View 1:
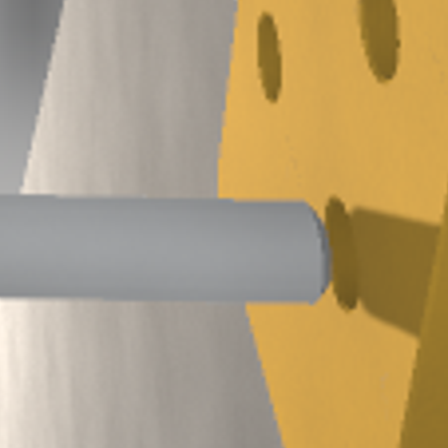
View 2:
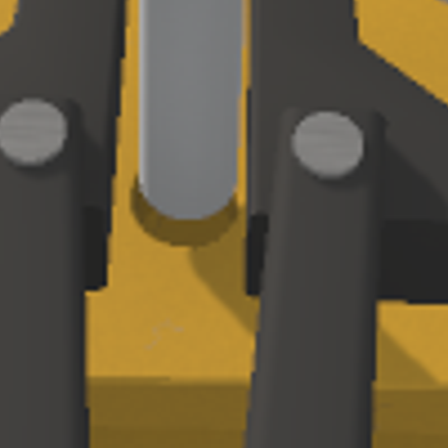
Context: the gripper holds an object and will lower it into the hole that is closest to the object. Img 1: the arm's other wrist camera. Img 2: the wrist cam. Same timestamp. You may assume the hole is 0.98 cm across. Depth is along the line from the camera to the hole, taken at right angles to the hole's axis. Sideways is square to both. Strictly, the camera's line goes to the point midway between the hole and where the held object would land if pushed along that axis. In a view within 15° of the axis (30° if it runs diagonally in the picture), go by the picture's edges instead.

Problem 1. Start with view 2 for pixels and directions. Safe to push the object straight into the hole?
Yes. It's lined up and straight, so push it straight in.
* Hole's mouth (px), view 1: [340, 253]
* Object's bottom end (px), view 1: [320, 251]
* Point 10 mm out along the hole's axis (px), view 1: [242, 253]
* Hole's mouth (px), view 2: [185, 198]
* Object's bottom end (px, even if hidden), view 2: [187, 184]
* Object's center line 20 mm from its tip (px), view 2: [190, 47]
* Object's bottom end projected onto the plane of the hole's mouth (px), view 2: [188, 198]
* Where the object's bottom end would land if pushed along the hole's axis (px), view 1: [341, 252]
